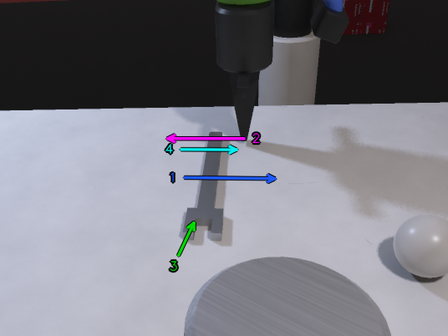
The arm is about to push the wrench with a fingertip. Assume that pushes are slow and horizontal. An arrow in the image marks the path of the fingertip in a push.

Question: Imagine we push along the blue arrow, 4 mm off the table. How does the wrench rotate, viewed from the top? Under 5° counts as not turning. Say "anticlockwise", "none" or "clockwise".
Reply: clockwise
